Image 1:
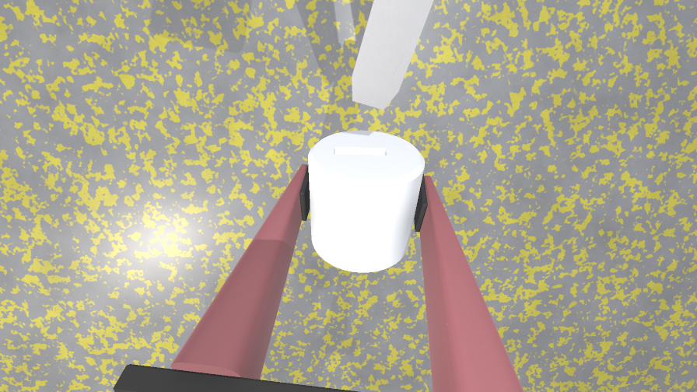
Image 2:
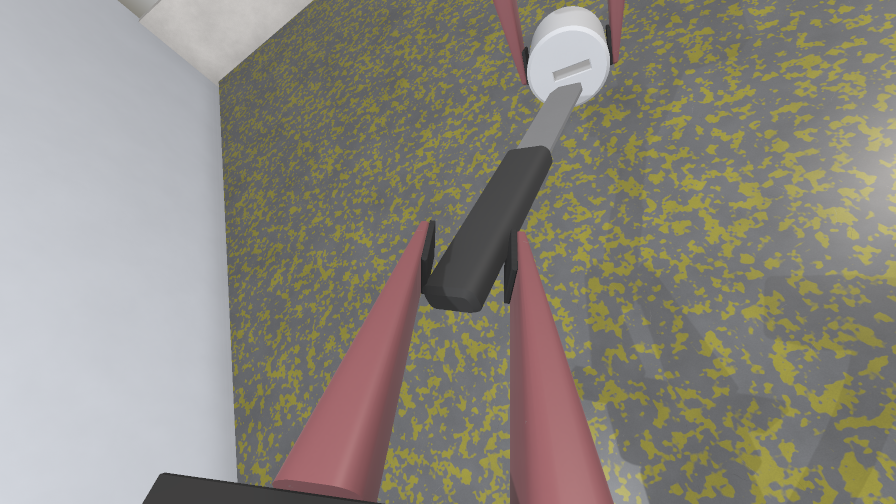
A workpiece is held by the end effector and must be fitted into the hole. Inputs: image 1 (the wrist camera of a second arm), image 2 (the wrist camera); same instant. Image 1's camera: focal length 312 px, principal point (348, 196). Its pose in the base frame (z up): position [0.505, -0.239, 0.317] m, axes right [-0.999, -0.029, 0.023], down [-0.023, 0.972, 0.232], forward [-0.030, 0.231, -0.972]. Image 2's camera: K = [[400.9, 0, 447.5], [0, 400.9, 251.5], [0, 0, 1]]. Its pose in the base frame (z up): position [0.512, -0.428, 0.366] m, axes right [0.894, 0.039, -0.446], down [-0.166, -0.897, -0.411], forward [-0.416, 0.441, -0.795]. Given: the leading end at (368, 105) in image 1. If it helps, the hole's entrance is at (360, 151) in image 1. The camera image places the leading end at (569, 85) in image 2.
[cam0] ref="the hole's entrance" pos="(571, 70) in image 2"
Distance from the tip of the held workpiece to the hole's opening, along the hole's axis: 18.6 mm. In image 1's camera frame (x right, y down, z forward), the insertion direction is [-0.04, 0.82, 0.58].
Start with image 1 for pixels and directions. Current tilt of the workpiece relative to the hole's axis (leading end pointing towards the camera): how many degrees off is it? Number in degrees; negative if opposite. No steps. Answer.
0

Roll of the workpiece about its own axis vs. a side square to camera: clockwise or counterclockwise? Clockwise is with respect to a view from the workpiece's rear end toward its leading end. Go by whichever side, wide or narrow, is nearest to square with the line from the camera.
Counterclockwise

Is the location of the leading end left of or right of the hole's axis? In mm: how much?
1.5 mm right

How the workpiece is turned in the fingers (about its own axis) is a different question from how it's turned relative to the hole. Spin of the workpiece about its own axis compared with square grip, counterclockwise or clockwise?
Counterclockwise

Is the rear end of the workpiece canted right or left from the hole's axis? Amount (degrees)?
14° right

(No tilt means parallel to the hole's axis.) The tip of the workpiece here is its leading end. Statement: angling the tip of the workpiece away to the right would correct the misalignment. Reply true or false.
true

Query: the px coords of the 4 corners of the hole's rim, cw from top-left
(335, 147), (385, 148), (387, 154), (335, 153)

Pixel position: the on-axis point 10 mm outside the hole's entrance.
(362, 127)

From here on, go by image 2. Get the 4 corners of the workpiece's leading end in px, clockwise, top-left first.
(558, 86), (580, 82), (580, 83), (559, 88)

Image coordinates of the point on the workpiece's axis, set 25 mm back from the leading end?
(557, 106)

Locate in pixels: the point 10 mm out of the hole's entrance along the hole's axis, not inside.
(571, 77)

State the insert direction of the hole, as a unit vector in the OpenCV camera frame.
[0.20, -0.68, 0.70]

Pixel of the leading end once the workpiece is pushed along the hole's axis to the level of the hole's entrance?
(569, 73)

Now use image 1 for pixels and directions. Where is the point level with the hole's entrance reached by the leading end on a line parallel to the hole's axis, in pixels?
(364, 150)
